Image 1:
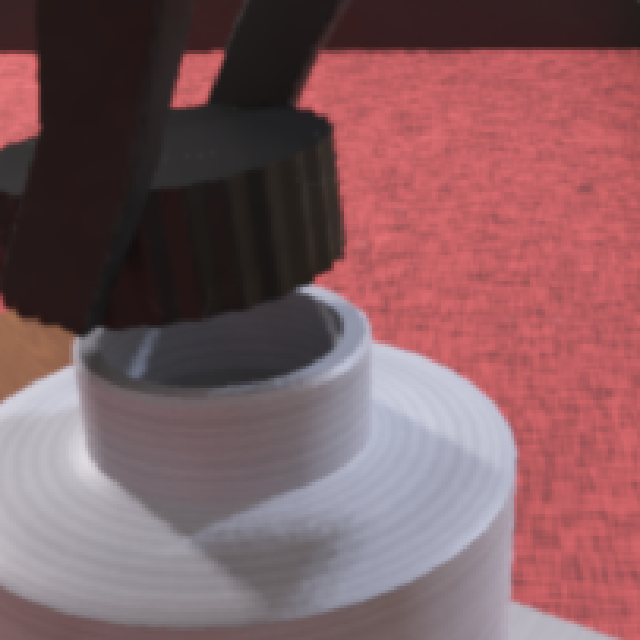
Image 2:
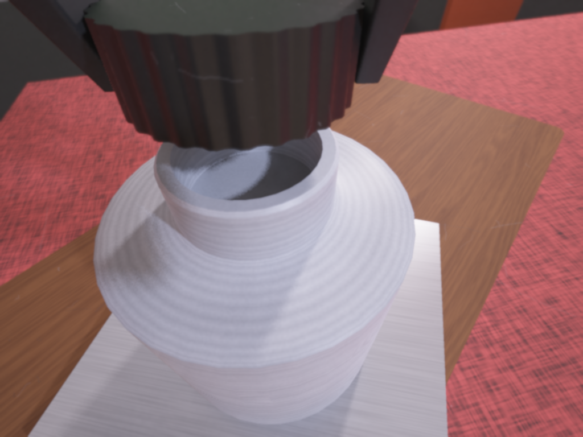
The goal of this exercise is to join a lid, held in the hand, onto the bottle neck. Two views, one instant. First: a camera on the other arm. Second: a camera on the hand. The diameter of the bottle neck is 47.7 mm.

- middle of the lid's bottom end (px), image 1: (174, 263)
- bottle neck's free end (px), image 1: (222, 331)
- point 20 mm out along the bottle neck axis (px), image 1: (211, 211)
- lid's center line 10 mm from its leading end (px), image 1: (163, 201)
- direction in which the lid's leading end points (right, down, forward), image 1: [0.10, 0.89, 0.45]
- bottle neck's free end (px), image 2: (247, 146)
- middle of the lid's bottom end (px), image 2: (241, 92)
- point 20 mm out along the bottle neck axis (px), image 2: (233, 67)
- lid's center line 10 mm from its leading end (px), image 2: (235, 47)
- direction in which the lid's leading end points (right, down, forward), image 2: [0.00, 0.72, 0.70]
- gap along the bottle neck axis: 11.1 mm
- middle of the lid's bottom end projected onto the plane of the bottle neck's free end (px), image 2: (247, 131)
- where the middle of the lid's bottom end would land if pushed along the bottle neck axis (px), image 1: (181, 328)
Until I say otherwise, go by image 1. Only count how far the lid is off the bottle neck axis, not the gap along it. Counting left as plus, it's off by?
6.4 mm
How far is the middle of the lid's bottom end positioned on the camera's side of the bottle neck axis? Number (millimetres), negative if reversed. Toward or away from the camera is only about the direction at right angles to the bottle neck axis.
-2.6
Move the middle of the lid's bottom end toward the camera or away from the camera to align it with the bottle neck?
toward
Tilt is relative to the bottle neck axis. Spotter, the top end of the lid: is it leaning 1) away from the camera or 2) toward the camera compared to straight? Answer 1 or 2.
1
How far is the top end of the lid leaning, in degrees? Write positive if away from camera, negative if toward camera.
+4°
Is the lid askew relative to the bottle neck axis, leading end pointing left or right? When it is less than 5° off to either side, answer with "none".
none
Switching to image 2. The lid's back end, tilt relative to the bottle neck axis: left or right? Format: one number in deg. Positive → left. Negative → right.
-2
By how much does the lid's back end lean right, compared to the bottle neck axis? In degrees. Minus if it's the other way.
2
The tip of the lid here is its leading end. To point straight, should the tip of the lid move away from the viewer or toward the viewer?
away
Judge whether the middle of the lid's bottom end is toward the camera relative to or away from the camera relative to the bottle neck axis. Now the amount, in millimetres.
6.9 mm away
